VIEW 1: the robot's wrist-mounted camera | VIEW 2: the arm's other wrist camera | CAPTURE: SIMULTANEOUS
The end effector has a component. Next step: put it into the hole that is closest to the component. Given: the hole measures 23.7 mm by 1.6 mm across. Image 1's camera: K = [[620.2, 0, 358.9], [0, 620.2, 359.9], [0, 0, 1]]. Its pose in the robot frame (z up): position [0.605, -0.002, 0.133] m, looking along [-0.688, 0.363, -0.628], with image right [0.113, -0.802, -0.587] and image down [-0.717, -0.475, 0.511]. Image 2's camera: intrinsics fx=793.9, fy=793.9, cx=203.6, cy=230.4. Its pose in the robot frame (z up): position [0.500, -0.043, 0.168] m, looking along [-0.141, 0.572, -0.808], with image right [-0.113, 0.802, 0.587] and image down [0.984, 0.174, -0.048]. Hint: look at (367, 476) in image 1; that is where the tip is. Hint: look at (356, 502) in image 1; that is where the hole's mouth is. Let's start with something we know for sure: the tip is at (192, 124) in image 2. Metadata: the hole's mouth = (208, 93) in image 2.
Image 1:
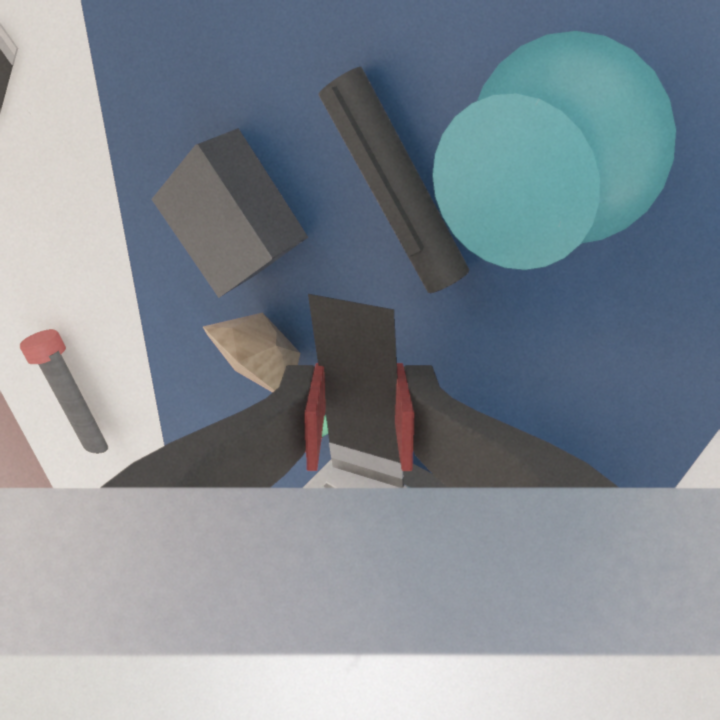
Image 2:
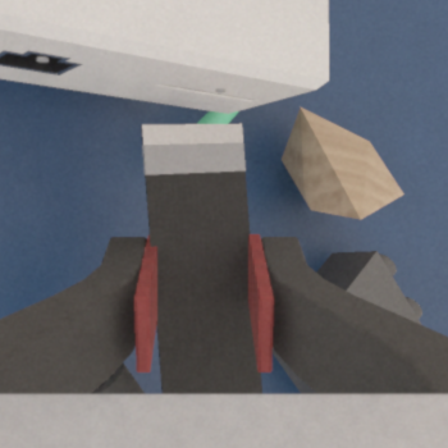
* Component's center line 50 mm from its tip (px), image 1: (353, 334)
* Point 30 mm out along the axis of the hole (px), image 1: (355, 430)
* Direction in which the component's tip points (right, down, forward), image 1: [0.08, 0.81, 0.58]
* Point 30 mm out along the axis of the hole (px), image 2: (208, 242)
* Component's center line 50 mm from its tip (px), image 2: (211, 366)
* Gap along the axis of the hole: 5.4 mm
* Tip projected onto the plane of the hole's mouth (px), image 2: (192, 99)
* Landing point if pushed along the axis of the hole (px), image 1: (367, 488)
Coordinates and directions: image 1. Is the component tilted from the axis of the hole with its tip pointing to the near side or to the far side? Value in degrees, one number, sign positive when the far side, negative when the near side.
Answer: -3.4
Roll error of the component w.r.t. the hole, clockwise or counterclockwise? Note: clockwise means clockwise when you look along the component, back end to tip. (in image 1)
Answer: Counterclockwise
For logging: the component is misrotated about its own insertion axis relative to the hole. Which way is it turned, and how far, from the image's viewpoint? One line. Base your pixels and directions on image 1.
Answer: counterclockwise 9.8 degrees
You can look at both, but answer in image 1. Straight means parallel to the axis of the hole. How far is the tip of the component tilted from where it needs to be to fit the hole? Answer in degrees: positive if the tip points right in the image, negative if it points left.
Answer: +4.5°
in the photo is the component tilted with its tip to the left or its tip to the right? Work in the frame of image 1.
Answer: right
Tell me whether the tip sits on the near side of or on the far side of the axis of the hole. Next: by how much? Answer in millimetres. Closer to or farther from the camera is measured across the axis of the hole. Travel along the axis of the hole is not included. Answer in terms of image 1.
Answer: Far side, 5.2 mm
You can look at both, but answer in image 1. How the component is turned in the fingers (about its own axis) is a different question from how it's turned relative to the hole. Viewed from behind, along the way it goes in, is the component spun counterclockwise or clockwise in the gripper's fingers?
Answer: clockwise
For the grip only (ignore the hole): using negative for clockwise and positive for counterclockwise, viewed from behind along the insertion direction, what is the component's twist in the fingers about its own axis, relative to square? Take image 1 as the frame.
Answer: -26.3°
